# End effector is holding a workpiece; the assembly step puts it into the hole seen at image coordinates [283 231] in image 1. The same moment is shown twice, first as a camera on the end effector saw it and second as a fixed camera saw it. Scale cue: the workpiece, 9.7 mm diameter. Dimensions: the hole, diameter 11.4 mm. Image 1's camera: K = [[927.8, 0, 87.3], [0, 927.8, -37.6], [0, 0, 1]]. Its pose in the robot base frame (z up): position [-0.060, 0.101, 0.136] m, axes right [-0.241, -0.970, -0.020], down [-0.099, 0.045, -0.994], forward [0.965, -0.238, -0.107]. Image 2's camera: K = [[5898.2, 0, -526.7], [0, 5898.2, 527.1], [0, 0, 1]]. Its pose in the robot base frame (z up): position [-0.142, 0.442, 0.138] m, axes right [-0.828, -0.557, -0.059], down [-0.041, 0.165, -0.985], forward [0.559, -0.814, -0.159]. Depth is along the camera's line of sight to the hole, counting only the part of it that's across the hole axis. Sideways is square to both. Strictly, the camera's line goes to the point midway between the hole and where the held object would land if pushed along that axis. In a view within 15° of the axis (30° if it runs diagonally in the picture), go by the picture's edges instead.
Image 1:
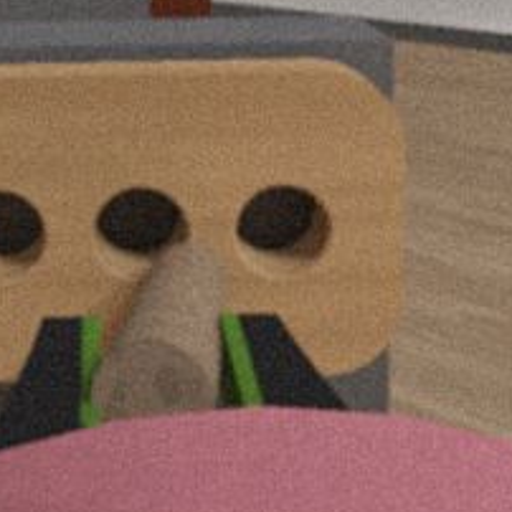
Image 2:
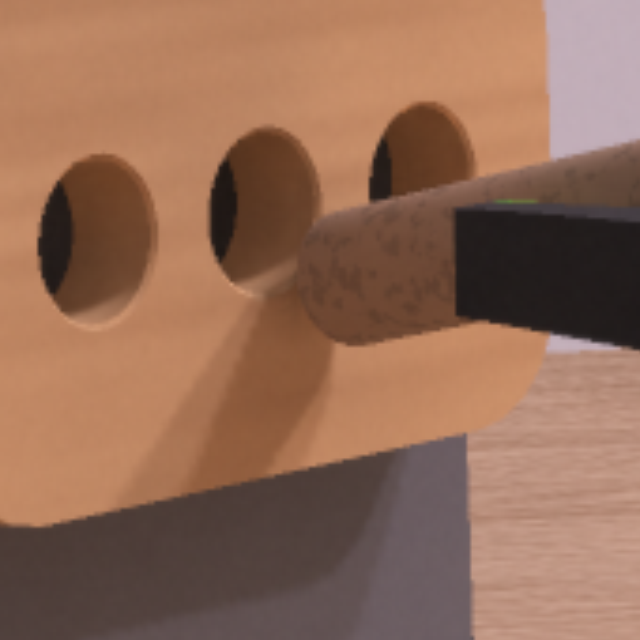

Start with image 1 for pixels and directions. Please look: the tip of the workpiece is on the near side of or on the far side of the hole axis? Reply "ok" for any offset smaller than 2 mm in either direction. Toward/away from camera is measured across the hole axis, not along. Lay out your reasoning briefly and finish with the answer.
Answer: Image 1: tip at (188, 284), hole at (283, 231)
Image 2: tip at (350, 278), hole at (423, 185)
Let g be the gap along the axis, d the offset away from image 1's camera, and s the offset to the right in image 1
s ≈ -12.9 mm
In image 1 it looks 0.7 mm out along the axis: 0.42 g + 0.9 d + 0.12 s = 0.7
In image 2 it looks -4.7 mm out along the axis: 0.78 g + 0.29 d + 0.56 s = -4.7
Solving: g = 2.8 mm, d = 1.2 mm
Answer: ok
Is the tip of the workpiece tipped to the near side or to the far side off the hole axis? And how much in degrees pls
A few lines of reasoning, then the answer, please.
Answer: Tip at (188, 284)
30 mm back along its center line: (163, 366)
If it were straight, that would be at (224, 440)
The difference has a component of 81.9 px to the near side
At about 10.81 px/mm, that's 81.9 / 10.81 = 7.6 mm
Its tail end leans asin(7.6 / 30) = 15° that way, so its tip points to the far side
Answer: Far side, 15°
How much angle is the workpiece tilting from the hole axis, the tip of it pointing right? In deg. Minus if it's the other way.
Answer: +5
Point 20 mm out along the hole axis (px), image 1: (323, 310)
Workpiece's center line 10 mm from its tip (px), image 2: (441, 258)
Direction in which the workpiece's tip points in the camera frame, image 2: [-0.50, 0.10, 0.86]
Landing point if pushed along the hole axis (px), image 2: (319, 276)
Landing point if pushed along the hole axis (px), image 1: (186, 274)
